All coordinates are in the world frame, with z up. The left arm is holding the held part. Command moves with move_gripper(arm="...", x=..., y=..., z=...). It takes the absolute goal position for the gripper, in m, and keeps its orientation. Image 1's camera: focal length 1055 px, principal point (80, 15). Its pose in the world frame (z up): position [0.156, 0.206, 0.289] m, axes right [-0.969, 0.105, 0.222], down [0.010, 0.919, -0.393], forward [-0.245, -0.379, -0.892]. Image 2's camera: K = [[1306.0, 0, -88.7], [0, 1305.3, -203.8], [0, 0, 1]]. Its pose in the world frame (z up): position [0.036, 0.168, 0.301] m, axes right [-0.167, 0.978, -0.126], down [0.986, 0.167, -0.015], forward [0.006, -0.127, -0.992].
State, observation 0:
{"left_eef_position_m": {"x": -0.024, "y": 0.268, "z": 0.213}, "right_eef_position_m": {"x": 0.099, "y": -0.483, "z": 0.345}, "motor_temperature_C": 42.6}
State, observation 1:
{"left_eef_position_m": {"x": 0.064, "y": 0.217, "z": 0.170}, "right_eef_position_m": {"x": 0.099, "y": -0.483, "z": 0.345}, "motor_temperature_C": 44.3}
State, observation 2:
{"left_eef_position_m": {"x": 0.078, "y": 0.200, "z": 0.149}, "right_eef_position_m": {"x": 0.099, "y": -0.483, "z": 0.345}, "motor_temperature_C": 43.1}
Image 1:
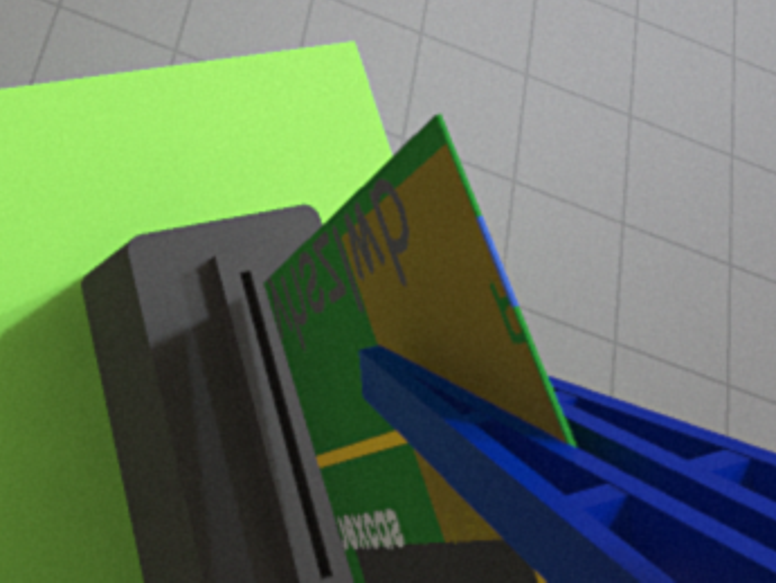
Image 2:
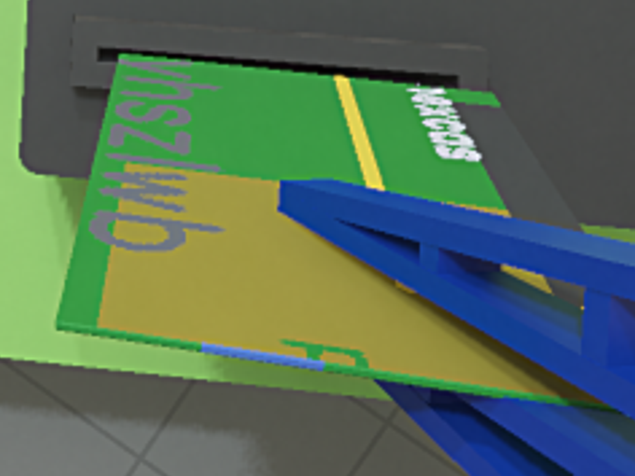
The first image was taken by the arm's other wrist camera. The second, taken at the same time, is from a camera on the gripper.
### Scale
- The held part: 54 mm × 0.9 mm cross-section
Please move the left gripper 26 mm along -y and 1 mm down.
move_gripper(arm="left", x=0.078, y=0.174, z=0.148)

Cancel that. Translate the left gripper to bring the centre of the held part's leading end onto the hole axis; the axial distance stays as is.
move_gripper(arm="left", x=0.079, y=0.198, z=0.149)
